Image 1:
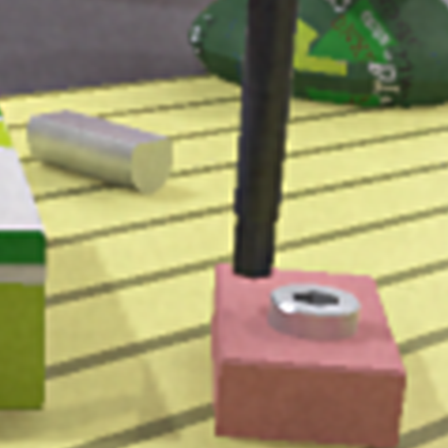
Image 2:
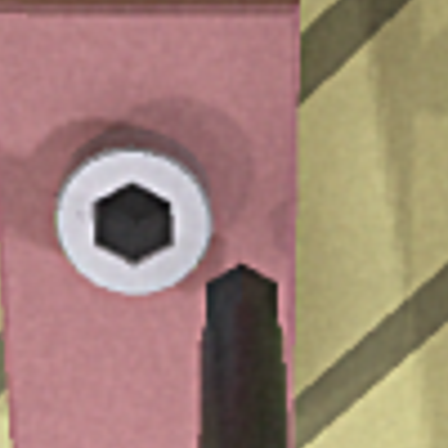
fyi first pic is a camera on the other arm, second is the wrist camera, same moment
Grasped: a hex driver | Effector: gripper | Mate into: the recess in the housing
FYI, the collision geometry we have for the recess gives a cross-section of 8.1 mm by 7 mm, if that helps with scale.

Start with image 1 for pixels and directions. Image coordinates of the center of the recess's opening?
(315, 298)

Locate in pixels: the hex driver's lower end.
(251, 272)

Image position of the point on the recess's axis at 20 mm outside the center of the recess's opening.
(328, 174)

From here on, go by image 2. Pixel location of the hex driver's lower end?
(241, 299)

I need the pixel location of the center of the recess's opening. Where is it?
(133, 224)

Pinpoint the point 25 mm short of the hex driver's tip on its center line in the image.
(243, 411)

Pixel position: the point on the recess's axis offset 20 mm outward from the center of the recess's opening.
(124, 322)

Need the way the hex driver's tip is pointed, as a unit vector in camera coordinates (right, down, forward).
[-0.01, -0.58, 0.81]

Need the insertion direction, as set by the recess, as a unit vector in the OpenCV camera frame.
[-0.01, -0.63, 0.77]

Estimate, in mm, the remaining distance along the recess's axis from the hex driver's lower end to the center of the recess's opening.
1.2 mm

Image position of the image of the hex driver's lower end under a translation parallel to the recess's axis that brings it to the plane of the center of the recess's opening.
(241, 294)

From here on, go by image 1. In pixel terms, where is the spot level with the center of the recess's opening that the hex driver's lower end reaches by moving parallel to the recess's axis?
(251, 279)

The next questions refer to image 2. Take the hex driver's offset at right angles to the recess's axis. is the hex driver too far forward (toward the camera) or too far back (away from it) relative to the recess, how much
too far back, 6.5 mm

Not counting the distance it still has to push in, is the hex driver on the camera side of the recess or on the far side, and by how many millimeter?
On the far side, 6.5 mm.

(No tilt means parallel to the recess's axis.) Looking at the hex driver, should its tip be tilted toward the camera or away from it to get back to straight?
toward

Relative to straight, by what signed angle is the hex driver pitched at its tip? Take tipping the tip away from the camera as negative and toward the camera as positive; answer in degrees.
-4°
